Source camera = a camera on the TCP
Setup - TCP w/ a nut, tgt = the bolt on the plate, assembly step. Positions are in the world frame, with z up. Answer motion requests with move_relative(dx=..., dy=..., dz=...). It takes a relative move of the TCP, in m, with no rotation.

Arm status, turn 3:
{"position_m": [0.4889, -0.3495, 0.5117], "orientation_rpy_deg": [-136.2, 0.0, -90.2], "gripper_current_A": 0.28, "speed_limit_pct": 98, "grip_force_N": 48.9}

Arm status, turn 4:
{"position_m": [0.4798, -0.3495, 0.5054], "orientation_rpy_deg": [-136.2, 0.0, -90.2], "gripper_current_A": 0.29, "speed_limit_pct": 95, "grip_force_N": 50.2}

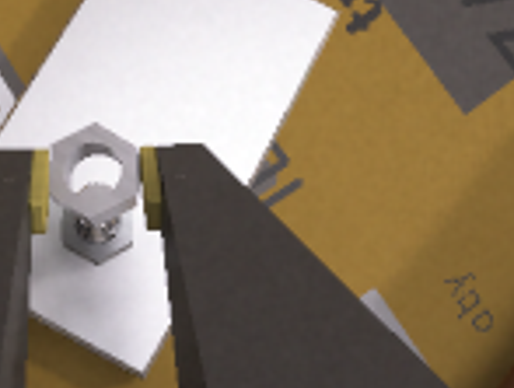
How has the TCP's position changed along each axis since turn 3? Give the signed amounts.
[-0.0091, 0.0000, -0.0063]
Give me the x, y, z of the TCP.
[0.4798, -0.3495, 0.5054]
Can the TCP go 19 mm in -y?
move_relative(dx=0.0000, dy=-0.0190, dz=0.0000)
